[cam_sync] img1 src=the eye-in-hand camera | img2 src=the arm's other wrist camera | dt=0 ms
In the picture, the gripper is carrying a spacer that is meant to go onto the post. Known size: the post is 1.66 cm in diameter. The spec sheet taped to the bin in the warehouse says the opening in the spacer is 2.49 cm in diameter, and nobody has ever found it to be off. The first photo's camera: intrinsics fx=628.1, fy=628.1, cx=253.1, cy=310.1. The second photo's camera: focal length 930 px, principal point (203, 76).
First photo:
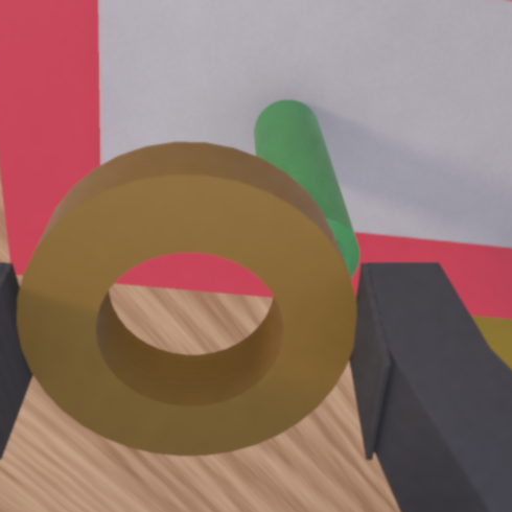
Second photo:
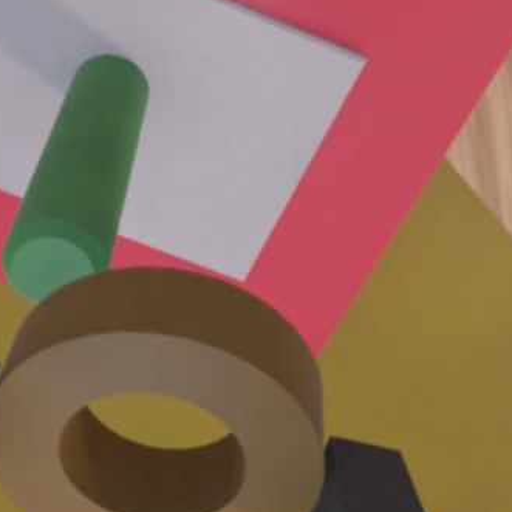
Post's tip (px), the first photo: (313, 265)
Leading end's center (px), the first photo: (192, 288)
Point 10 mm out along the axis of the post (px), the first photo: (320, 299)
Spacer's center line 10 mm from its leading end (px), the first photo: (191, 325)
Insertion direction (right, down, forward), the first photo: [-0.03, -0.59, 0.80]
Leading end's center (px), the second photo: (164, 388)
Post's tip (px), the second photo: (52, 271)
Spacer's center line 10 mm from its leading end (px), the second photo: (154, 445)
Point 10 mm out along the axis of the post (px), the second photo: (38, 315)
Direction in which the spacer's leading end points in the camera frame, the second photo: [0.10, -0.47, 0.88]
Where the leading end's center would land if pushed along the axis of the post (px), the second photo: (171, 327)
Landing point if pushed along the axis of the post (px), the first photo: (195, 244)
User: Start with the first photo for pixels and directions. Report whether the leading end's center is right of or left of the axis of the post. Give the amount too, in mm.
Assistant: 20 mm left
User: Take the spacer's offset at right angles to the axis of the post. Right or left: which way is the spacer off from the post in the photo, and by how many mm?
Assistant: Left, 20 mm
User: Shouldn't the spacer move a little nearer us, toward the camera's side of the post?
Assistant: No
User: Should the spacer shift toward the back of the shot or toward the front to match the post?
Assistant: Toward the back
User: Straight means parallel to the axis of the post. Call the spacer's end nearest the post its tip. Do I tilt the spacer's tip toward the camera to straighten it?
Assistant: Yes.
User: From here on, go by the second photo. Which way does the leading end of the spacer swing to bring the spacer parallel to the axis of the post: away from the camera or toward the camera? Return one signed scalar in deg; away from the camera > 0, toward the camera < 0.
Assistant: +4
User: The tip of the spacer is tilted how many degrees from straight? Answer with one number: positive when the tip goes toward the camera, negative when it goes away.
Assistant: +4°
